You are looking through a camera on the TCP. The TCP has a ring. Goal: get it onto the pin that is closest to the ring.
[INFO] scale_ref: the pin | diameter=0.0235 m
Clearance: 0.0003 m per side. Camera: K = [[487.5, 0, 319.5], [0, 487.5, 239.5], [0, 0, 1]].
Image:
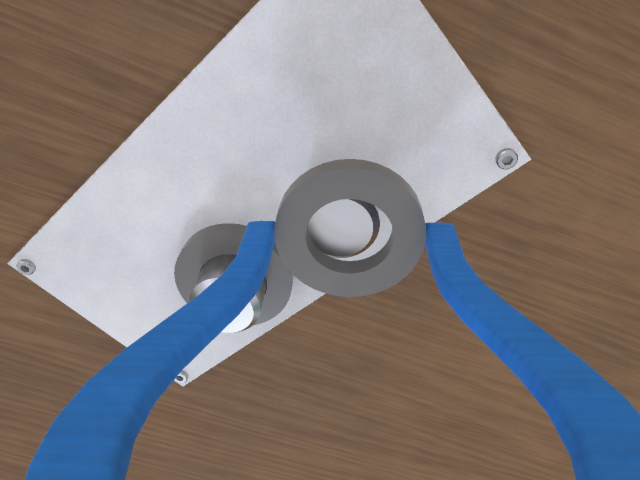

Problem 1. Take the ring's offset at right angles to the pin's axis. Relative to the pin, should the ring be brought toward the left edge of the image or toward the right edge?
It should be brought toward the left edge.
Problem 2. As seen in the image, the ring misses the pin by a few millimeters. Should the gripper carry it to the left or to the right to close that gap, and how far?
To the left, 3.0 mm
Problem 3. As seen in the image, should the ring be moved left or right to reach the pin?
Left
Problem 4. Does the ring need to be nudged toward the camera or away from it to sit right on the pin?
Away from it
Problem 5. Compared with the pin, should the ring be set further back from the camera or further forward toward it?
Further back
